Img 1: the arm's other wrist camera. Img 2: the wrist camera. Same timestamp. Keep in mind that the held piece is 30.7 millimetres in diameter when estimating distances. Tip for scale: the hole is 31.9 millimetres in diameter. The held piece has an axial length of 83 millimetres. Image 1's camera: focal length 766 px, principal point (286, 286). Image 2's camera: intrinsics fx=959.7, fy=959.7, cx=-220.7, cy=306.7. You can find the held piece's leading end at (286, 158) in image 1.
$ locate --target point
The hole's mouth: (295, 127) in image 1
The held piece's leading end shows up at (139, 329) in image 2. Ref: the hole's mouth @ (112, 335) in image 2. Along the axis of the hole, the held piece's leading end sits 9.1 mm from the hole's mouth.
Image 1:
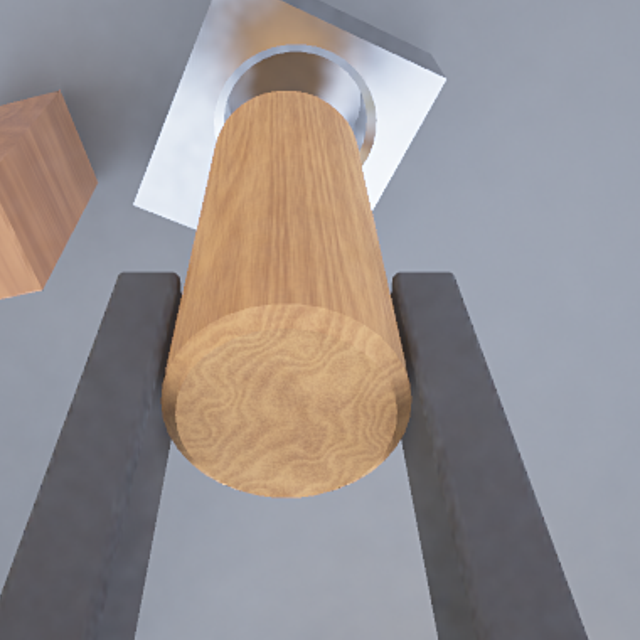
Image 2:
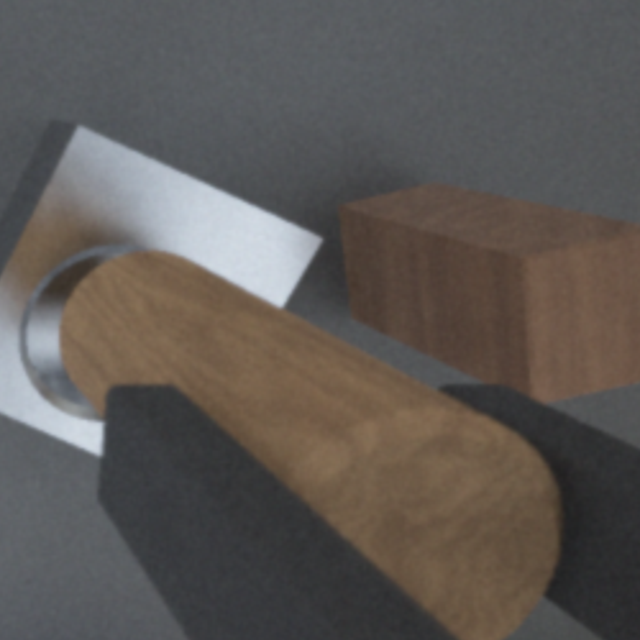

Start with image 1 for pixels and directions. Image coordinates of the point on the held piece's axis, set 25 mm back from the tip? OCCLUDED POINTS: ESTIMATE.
(286, 209)
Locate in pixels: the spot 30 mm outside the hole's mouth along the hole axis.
(297, 181)
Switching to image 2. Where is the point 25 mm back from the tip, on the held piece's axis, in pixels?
(192, 373)
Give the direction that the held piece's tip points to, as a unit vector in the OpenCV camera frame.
[0.03, -0.25, 0.97]
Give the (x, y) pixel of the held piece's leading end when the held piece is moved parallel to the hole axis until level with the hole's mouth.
(124, 316)
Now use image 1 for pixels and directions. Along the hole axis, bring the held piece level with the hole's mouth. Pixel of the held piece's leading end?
(286, 143)
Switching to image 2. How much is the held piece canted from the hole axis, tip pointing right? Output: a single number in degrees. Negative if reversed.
0
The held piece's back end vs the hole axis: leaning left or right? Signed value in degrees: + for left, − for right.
0
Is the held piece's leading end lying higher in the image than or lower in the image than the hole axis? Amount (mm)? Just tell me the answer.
3.8 mm higher
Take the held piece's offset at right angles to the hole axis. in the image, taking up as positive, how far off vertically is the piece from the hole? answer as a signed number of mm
+3.8 mm
